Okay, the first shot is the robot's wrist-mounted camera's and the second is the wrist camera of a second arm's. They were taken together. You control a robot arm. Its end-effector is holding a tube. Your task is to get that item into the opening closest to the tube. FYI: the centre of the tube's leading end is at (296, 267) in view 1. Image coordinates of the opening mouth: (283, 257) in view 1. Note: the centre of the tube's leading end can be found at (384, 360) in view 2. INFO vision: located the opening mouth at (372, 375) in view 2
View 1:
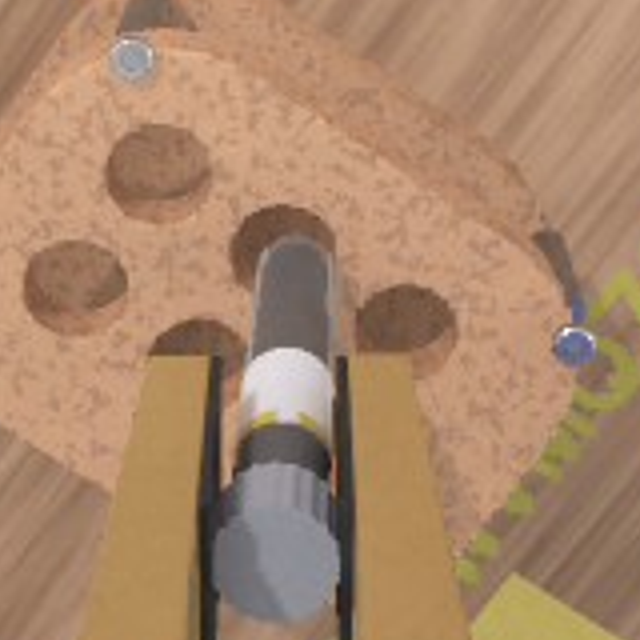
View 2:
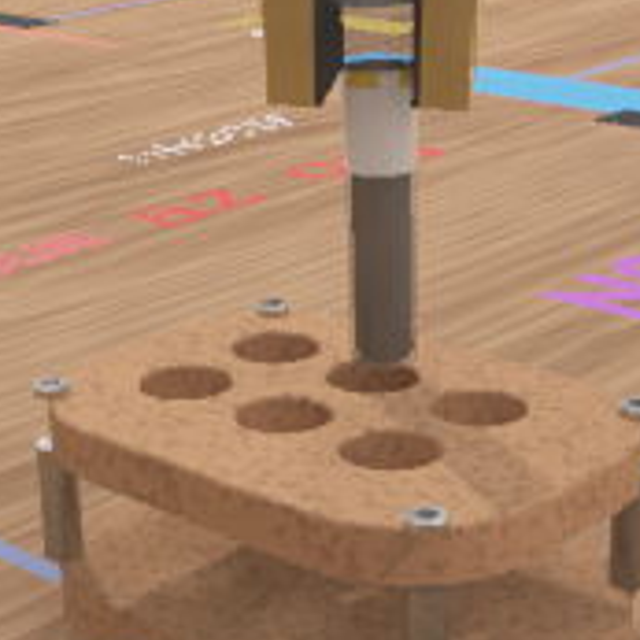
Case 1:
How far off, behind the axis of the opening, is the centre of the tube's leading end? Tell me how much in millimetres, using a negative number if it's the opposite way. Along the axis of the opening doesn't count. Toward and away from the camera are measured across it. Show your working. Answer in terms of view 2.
View 2: tip at (384, 360), opening at (372, 375)
View 1: tip at (296, 267), opening at (283, 257)
Let g be the gap along the axis, d the offset away from view 2's camera, and s the offset to the right in view 2
s ≈ 1.5 mm
In view 2 it looks 1.9 mm out along the axis: 0.93 g + 0.36 d = 1.9
In view 1 it looks 1.0 mm out along the axis: 0.46 g - 0.88 d - 0.12 s = 1.0
Solving: g = 2.1 mm, d = -0.2 mm
Answer: -0.2

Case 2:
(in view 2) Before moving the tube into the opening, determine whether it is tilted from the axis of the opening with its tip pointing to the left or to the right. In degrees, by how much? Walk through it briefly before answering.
Tip at (384, 360)
30 mm back along its center line: (379, 119)
If it were straight, that would be at (384, 120)
The difference has a component of 4.8 px to the left
At about 8.51 px/mm, that's 4.8 / 8.51 = 0.6 mm
Its rear end leans asin(0.6 / 30) = 1° that way, so its tip points to the right
Answer: 1° right
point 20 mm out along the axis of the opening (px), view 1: (278, 355)
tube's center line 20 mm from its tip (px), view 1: (289, 365)
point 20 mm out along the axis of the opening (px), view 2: (372, 220)
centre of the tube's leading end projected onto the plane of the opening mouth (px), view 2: (384, 376)
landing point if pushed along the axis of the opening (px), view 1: (296, 257)

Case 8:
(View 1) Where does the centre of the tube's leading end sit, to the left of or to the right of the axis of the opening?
right

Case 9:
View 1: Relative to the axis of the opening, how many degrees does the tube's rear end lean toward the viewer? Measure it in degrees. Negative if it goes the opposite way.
+1
